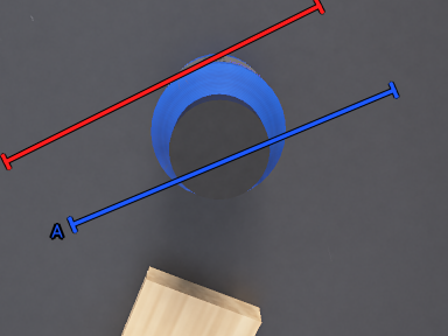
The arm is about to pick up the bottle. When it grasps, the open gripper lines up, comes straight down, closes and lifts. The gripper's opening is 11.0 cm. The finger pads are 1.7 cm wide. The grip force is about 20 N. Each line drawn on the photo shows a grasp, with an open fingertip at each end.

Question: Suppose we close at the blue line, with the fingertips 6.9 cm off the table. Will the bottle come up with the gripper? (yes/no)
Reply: yes
